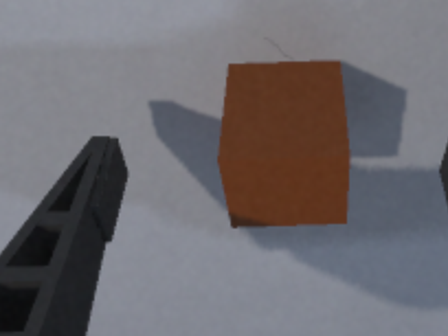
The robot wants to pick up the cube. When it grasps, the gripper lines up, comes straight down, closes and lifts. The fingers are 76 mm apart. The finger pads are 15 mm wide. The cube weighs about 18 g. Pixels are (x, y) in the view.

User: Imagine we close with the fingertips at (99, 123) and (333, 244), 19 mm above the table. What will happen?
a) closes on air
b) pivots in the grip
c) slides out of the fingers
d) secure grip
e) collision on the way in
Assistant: c
